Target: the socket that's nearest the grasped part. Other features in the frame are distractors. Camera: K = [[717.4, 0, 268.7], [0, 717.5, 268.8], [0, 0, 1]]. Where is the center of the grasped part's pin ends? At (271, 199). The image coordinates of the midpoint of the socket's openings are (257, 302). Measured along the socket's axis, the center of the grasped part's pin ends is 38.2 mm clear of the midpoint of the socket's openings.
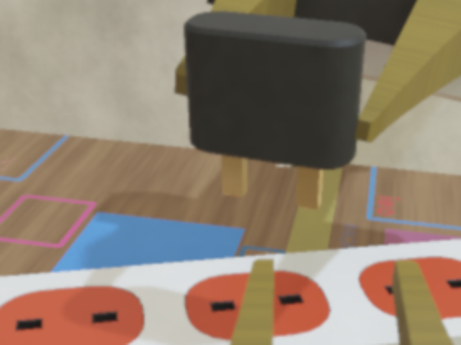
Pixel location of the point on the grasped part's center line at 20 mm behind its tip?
(271, 134)

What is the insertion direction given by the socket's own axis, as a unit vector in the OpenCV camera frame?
[-0.04, 0.84, 0.54]

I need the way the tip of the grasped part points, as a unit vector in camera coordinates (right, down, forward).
[-0.01, 0.83, 0.56]

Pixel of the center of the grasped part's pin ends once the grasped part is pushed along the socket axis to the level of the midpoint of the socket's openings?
(266, 308)

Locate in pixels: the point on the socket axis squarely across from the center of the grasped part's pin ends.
(261, 194)

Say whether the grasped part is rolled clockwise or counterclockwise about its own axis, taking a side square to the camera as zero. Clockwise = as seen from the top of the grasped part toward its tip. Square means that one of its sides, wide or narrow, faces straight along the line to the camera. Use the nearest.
clockwise

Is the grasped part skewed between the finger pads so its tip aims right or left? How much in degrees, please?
7° right

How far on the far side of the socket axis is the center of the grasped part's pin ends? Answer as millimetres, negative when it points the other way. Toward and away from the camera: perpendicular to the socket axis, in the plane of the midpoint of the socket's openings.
-3

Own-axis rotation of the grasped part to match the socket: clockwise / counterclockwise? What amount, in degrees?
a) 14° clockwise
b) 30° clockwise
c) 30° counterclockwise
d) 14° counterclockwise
c

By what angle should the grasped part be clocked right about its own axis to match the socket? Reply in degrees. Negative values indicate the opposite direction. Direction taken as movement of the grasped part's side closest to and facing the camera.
30

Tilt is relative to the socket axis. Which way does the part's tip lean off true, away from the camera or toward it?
Away

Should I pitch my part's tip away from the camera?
No.
